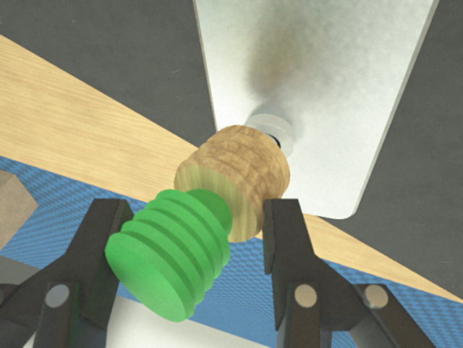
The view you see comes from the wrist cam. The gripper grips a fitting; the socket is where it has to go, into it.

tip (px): [264, 146]
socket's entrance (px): [265, 145]
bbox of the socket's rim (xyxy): [250, 133, 280, 156]
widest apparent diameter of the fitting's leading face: 30 px
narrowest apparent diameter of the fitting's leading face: 23 px
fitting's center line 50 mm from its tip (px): [187, 235]
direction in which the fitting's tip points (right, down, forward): [0.49, -0.55, 0.68]
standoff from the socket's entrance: 3 mm
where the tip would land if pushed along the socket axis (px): [265, 141]
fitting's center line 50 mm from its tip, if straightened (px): [227, 265]

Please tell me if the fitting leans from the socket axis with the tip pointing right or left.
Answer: right

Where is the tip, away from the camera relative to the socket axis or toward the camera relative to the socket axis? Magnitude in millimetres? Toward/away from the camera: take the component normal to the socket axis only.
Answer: toward, 2 mm

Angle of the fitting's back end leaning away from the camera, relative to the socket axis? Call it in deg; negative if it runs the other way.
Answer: -7.5

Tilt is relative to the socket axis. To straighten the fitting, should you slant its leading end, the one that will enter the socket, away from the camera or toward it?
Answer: toward
